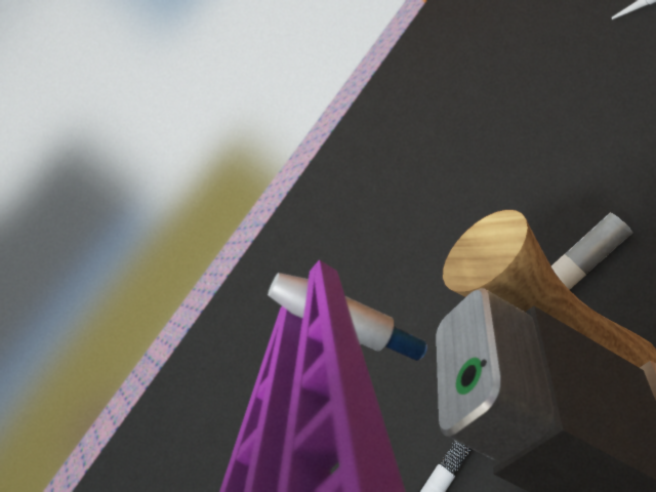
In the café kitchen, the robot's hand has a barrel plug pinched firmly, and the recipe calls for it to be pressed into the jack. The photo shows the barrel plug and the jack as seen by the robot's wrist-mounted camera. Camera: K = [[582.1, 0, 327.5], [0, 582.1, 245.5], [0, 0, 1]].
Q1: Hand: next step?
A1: Swing the barrel plug's tail end 4° toward the top of the picture, pivoting on its leading end. Shift the barrel plug 1.1 mm nearer to the camera. Then guide it straight in.
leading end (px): [422, 351]
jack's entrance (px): [468, 375]
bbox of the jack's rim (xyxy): [460, 364, 476, 387]
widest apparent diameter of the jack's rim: 24 px
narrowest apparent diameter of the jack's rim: 13 px
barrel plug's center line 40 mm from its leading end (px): [276, 285]
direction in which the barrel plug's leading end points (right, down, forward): [0.89, 0.42, 0.20]
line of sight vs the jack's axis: 60°
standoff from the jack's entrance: 13.5 mm
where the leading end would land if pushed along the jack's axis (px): [466, 374]
